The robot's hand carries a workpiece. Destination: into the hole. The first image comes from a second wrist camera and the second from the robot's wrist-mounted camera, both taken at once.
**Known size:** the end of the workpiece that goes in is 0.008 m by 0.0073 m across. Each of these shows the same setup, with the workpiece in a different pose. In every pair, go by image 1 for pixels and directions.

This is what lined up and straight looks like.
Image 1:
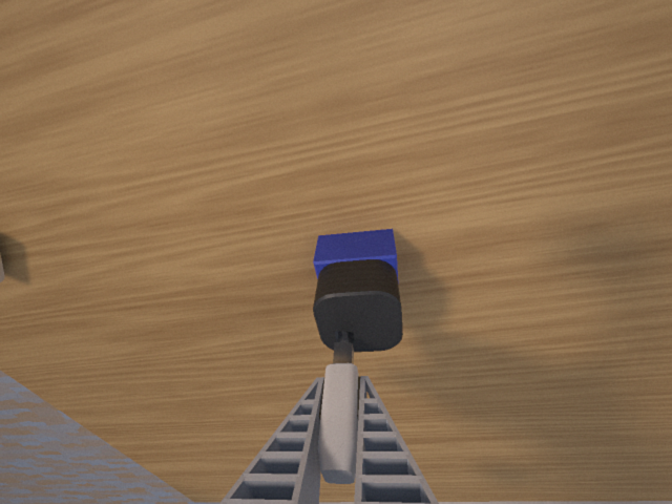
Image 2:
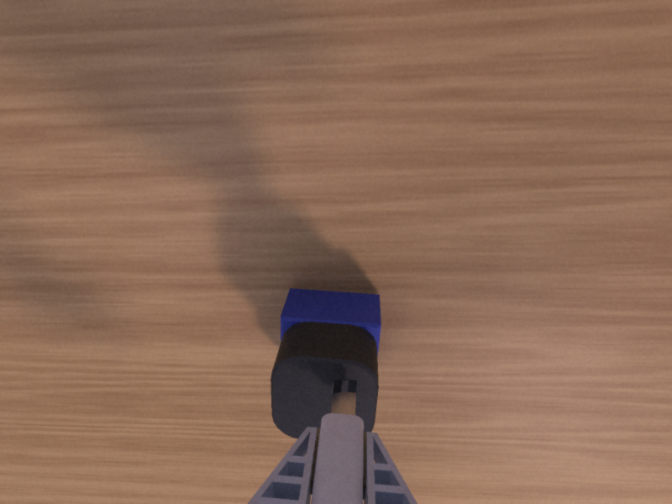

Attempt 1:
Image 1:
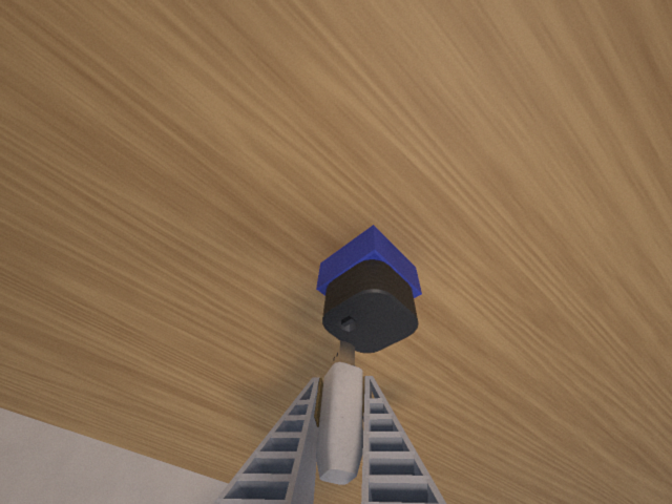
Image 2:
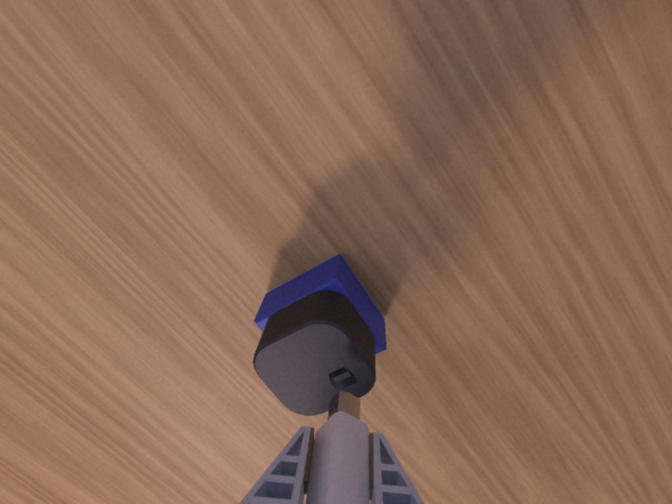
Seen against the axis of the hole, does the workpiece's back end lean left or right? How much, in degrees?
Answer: 0°

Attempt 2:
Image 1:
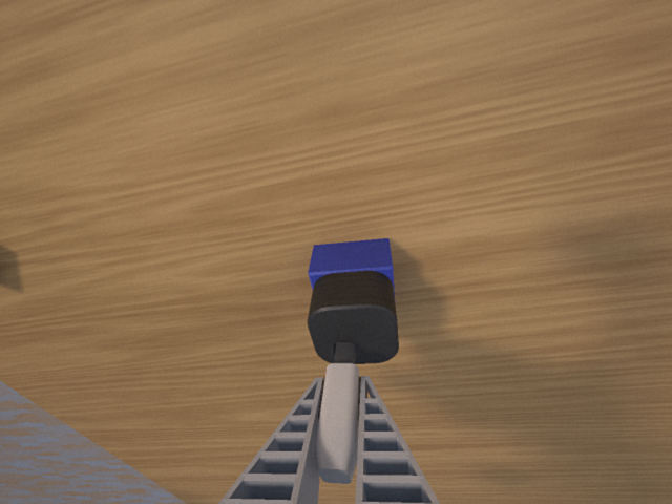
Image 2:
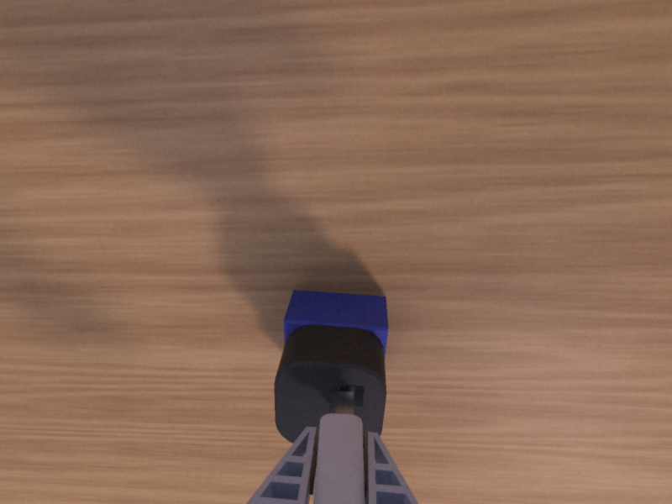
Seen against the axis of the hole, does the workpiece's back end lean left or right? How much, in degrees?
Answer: Left, 2°

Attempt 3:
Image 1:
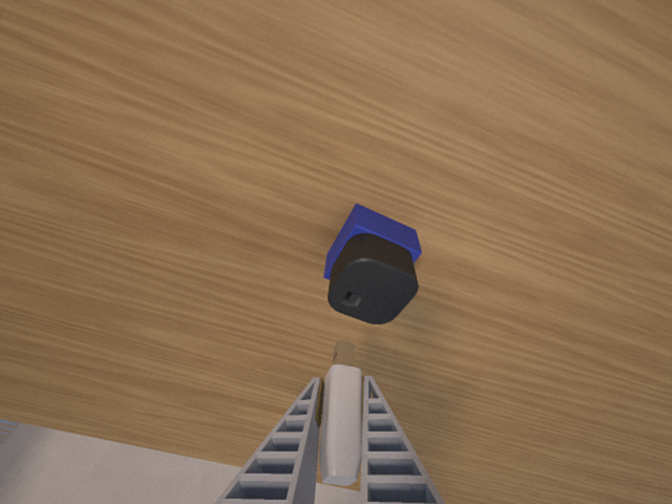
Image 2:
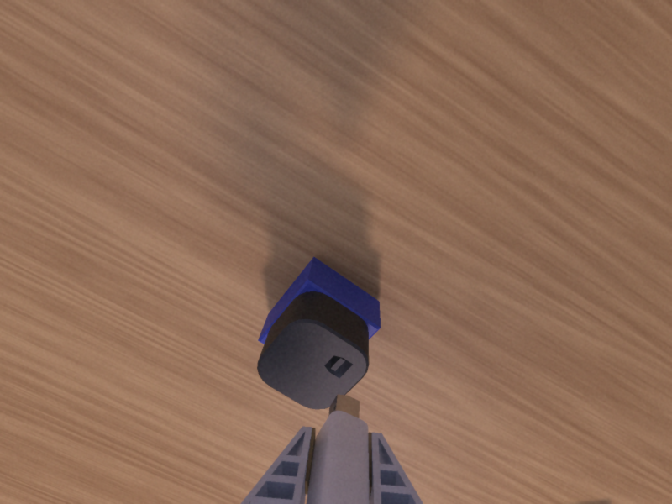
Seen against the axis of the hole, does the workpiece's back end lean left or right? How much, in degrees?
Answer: Right, 1°

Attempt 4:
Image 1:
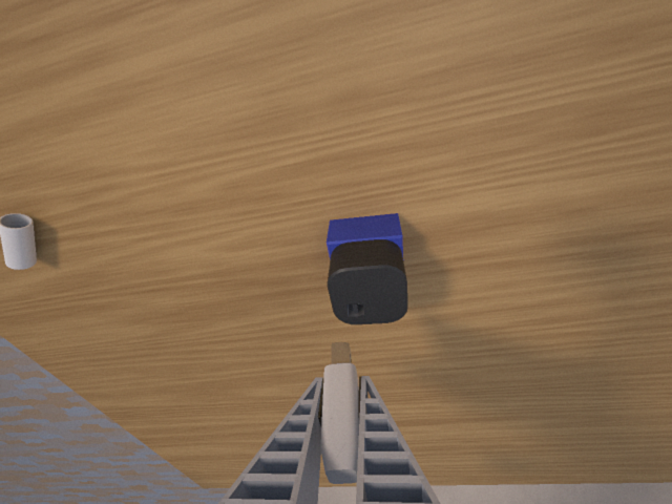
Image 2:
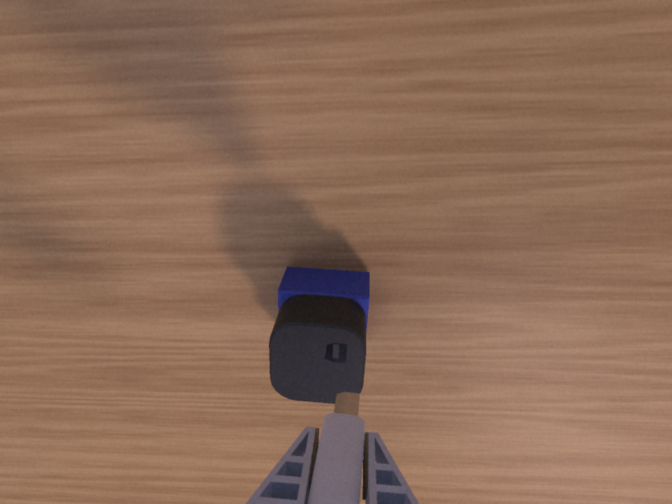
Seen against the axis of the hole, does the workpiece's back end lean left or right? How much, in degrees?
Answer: Right, 3°
